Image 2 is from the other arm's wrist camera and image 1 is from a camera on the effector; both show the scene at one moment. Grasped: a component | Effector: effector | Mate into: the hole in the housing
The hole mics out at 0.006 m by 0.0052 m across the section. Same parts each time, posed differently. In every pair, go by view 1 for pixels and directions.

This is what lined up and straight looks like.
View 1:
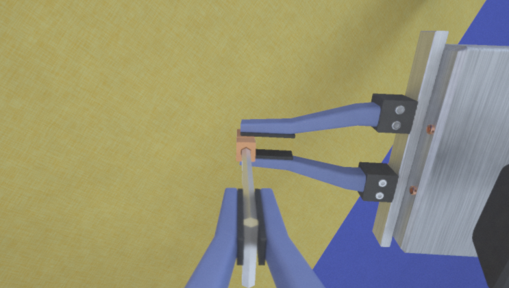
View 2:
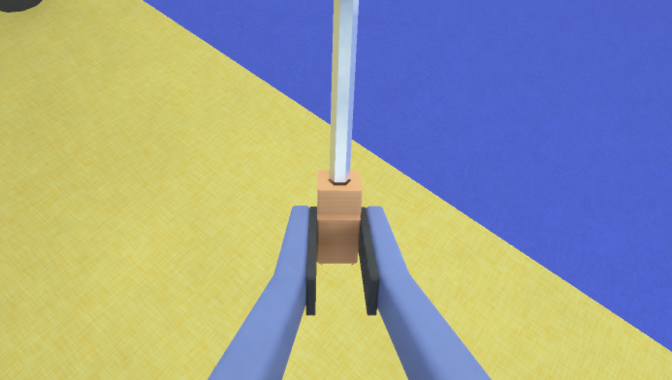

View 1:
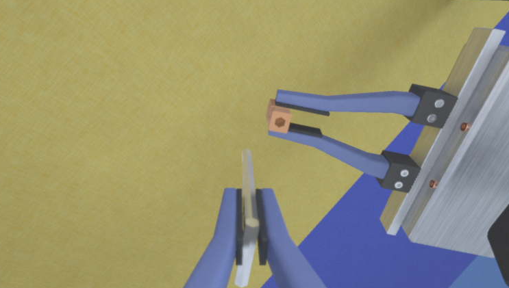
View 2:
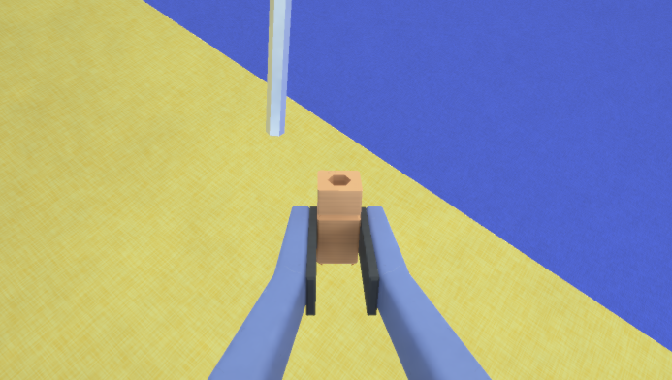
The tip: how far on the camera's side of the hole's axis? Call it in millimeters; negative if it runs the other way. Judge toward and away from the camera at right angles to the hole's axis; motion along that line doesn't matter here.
-11.7
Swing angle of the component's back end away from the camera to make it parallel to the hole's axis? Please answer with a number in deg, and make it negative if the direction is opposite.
4.0
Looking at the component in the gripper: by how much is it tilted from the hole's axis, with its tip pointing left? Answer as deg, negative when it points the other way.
1.9
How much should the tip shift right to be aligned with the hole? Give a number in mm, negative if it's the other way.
19.4
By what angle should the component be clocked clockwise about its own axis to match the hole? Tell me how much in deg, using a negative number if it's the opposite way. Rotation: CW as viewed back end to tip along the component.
1.6
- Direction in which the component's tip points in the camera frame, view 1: [-0.03, -0.39, 0.92]

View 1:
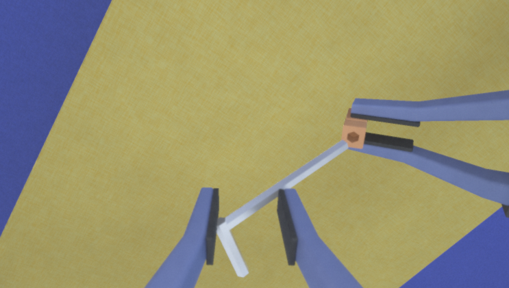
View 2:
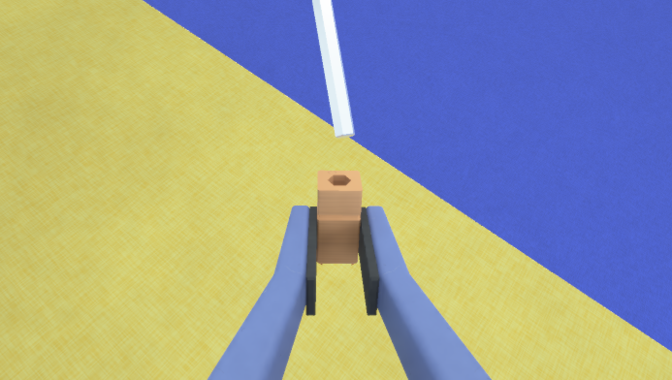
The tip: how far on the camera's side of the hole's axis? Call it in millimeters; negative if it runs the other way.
1.0
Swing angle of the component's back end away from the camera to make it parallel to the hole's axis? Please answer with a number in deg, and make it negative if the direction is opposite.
-14.8
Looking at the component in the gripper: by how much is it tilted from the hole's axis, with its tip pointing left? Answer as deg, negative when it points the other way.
-30.8
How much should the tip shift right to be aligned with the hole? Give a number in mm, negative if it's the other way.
2.8
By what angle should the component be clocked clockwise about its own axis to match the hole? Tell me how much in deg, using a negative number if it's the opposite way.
18.0
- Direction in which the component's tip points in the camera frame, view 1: [0.80, -0.47, 0.38]

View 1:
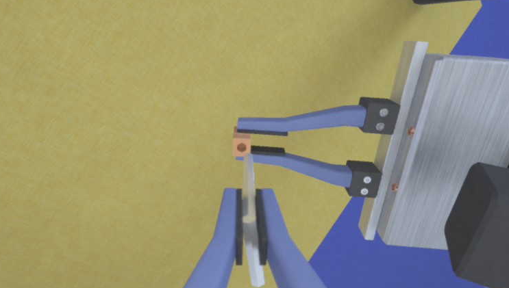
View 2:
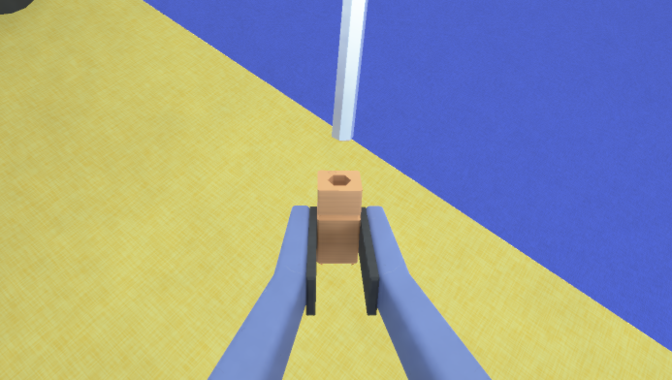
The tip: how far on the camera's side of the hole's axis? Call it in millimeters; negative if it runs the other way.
-0.3
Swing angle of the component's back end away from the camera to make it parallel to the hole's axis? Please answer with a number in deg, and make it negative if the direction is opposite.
3.3
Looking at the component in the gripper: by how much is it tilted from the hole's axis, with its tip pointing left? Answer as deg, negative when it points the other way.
-1.3
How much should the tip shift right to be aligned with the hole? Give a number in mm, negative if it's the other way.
-3.3
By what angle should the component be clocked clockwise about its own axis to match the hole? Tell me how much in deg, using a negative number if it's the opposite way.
11.1
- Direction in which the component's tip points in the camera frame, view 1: [0.00, -0.34, 0.94]

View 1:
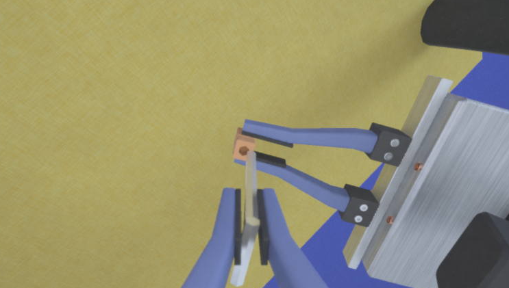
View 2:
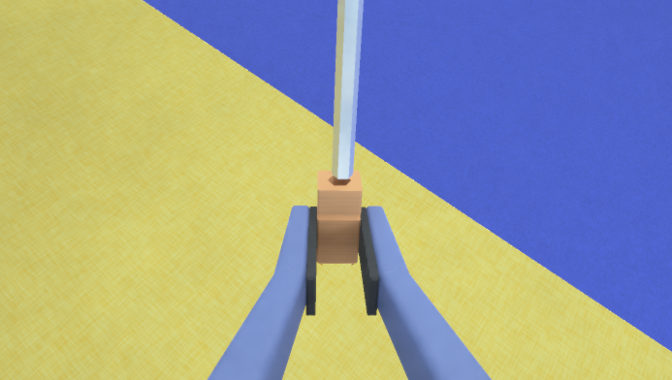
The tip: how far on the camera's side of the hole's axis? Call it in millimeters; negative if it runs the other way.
-0.6
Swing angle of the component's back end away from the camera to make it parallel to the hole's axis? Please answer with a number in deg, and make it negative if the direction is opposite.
0.9
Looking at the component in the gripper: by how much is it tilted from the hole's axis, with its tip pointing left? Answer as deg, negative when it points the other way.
-1.4
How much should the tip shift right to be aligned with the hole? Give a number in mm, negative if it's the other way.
-3.7
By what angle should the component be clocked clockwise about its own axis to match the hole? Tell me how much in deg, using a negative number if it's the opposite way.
2.3
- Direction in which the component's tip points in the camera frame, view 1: [0.01, -0.37, 0.93]
